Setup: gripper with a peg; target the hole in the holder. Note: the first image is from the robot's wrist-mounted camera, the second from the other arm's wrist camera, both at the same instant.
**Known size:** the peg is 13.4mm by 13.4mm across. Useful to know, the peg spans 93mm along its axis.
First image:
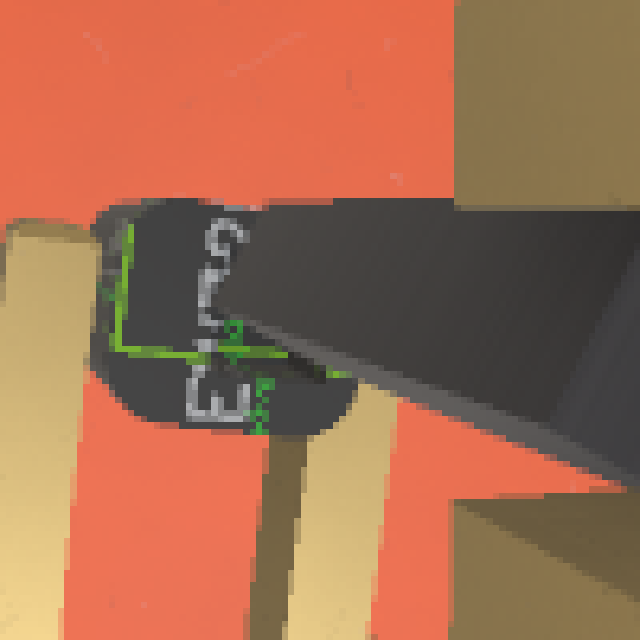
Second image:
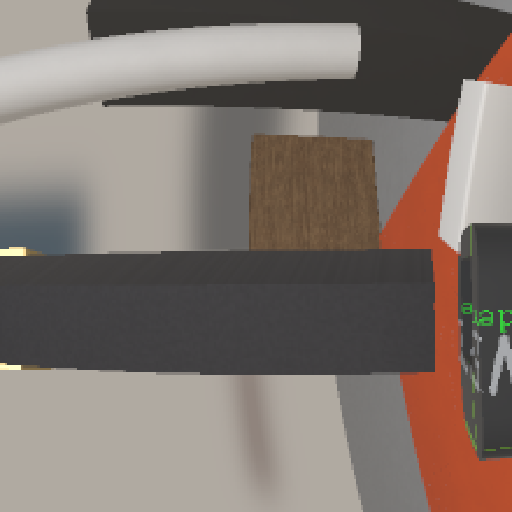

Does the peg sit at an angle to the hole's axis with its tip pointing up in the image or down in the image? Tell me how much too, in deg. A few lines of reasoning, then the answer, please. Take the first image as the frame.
Tip at (289, 281)
50 mm back along its center line: (435, 313)
If it were straight, that would be at (435, 312)
The difference has a component of 1.3 px down in the image
At about 12.35 px/mm, that's 1.3 / 12.35 = 0.1 mm
Its tail end leans asin(0.1 / 50) = 0° that way
Answer: 0°
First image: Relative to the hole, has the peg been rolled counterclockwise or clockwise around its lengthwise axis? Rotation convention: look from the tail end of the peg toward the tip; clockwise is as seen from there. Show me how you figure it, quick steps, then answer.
Across its tip, its midline runs from (261, 333) to (317, 229)
Matched to the hole, that would run from (281, 340) to (296, 222)
So it's rolled about 22° clockwise
Answer: clockwise
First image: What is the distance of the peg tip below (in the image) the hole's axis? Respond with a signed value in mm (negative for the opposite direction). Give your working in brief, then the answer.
Tip at (289, 281), hole at (274, 316)
Gap along the axis ≈ 4.6 mm
Pushed straight in, it lands at (279, 279)
Its miss has a component of 36.7 px up in the image
Scale that way ≈ 8.57 px/mm
Offset = 36.7 / 8.57 = 4.3 mm
Answer: -4.3
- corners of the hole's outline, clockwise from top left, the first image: (221, 246), (341, 261), (326, 384), (206, 371)
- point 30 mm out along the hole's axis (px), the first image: (344, 338)
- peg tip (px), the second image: (432, 308)
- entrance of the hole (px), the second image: (466, 310)
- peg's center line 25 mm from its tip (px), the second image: (266, 310)
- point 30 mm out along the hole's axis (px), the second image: (255, 312)
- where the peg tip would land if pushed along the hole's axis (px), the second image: (463, 307)
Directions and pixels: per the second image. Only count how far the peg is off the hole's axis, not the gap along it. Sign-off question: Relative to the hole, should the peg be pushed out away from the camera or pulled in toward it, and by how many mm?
In toward the camera, 4.3 mm
